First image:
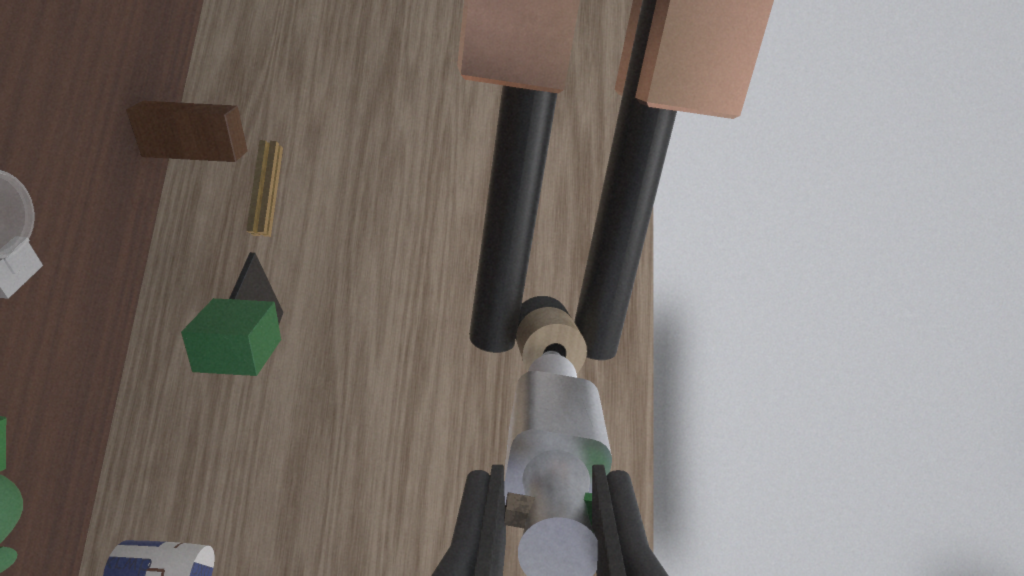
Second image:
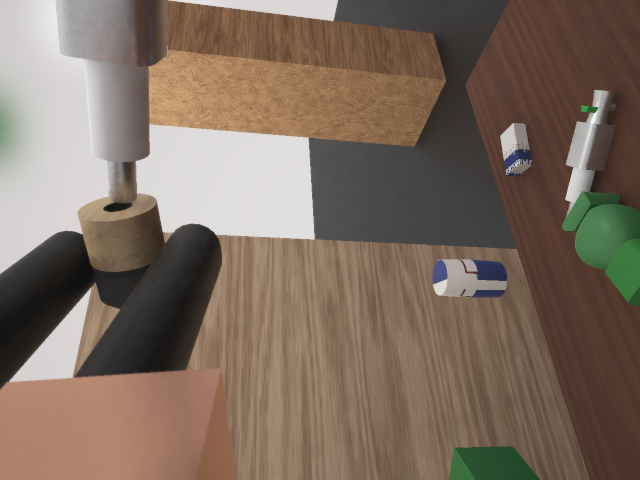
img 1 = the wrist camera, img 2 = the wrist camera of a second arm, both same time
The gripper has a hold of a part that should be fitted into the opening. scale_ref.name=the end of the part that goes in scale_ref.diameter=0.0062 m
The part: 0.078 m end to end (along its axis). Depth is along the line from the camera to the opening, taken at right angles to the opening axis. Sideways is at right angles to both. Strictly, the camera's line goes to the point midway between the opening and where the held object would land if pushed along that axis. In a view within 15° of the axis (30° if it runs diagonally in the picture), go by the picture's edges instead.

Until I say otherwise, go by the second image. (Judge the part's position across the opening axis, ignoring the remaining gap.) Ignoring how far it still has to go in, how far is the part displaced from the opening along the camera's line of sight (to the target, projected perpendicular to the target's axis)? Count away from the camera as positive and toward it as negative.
+1.1 mm
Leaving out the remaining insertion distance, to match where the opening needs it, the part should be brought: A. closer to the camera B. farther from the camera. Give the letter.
A
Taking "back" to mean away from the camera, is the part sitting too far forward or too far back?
too far back
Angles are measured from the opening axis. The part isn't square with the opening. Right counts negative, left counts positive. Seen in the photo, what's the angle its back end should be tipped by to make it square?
8°
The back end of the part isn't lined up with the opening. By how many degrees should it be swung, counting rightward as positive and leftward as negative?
-8°
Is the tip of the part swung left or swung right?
It's swung left.
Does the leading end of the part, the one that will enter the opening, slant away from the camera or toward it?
away
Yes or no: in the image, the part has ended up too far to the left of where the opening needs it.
No
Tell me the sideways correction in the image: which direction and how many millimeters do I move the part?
Left, 1.5 mm
